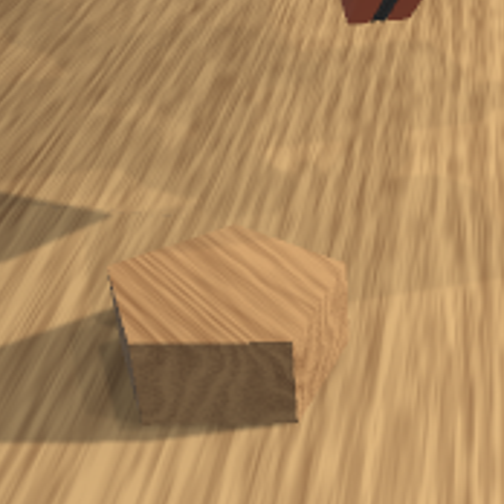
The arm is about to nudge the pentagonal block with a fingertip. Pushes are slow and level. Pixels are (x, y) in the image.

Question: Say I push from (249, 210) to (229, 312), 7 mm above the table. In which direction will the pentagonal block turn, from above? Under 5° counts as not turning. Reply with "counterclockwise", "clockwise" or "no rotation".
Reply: no rotation
